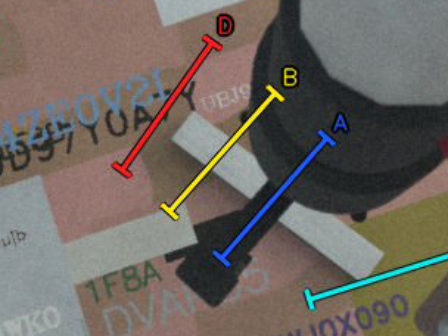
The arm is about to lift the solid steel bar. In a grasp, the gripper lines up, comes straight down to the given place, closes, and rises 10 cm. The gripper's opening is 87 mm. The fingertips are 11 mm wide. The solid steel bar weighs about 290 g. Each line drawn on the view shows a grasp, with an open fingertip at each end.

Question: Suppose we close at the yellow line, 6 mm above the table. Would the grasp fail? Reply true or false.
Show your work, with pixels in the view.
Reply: Open fingertips: [169, 211] and [275, 93]
Way in: clear.
The fingers overlap it by 9 mm from their tips.
Width at the pads: 19 mm
Once gripped, the pads press on it head-on.
Weight: about 290 g
Center of mass: [276, 197], 38 mm horizontally from the middle of where it's gripped
The pads can hold that.
Answer: false
